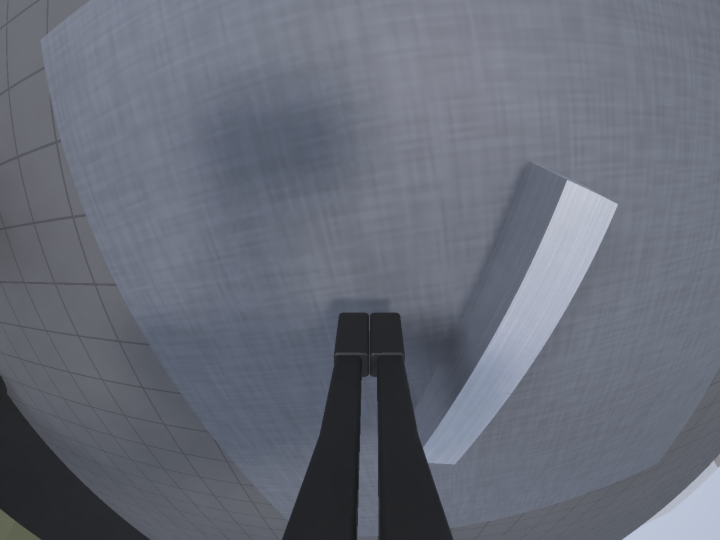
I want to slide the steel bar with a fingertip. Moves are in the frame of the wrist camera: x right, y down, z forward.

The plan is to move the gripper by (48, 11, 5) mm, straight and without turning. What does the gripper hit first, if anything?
The steel bar
